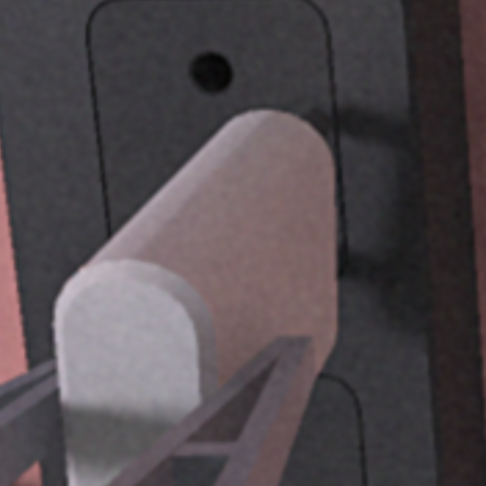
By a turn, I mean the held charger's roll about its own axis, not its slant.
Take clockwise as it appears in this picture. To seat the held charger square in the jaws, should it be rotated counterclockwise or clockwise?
counterclockwise
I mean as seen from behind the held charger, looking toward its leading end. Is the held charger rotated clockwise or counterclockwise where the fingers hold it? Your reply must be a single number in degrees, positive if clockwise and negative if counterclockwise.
7
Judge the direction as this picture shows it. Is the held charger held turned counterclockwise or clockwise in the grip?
clockwise
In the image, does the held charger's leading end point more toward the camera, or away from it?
away
